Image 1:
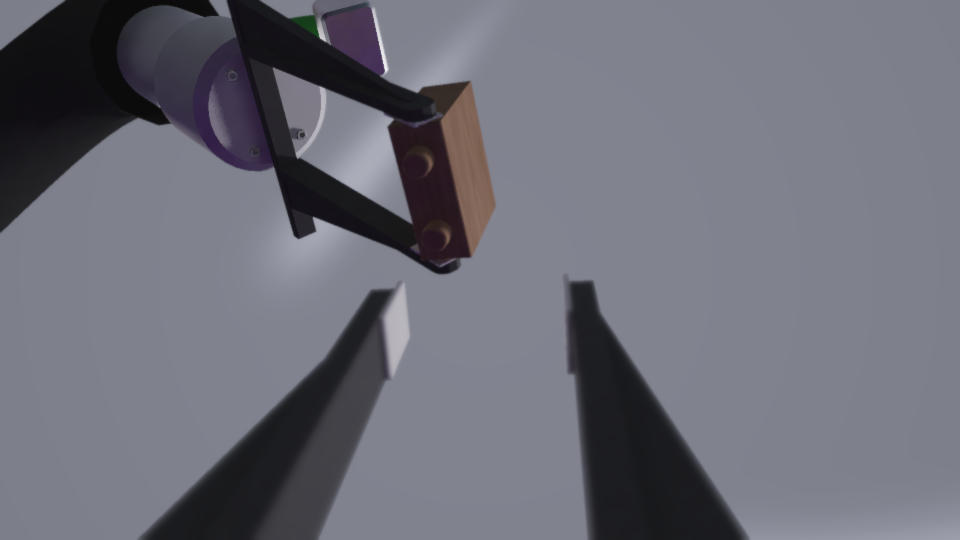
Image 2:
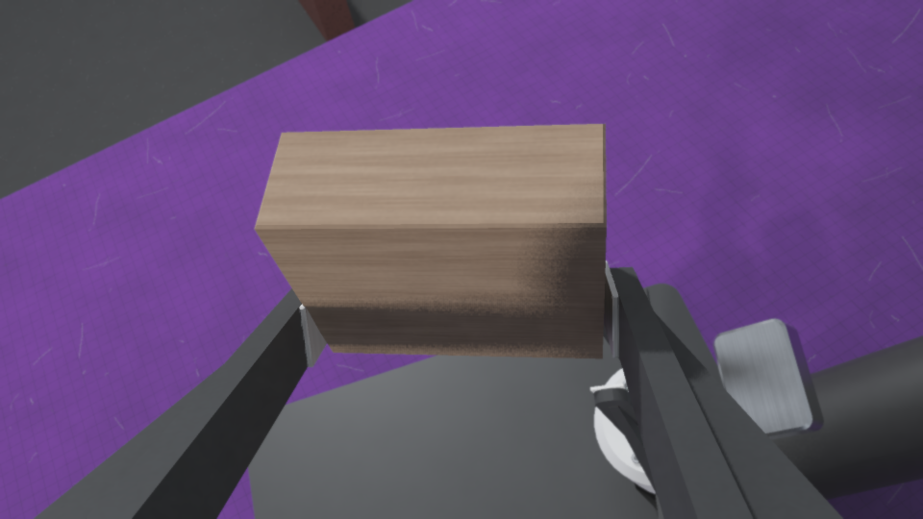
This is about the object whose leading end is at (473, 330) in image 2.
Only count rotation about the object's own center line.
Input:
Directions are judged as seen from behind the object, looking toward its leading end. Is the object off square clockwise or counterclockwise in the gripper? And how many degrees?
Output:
4 degrees clockwise

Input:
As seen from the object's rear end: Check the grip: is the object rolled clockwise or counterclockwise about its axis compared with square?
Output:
Clockwise

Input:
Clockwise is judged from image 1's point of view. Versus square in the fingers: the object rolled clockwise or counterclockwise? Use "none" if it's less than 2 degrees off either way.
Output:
Counterclockwise

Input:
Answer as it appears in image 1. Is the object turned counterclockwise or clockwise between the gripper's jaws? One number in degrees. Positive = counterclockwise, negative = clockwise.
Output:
4

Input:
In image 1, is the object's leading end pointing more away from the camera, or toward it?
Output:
Toward
